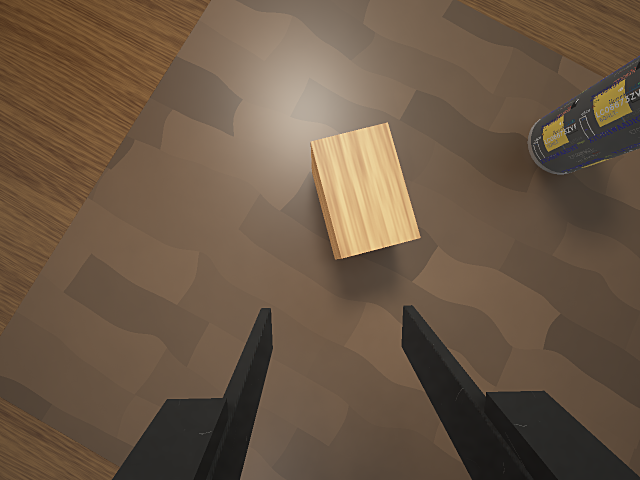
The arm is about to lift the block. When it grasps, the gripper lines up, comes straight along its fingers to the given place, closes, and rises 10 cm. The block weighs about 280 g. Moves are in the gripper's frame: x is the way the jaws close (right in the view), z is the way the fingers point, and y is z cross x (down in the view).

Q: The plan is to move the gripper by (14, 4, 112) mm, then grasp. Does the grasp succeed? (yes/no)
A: no

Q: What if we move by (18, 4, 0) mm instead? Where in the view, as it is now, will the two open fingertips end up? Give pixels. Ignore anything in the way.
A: (308, 335) and (437, 333)

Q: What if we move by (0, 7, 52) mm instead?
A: (283, 300) and (379, 298)
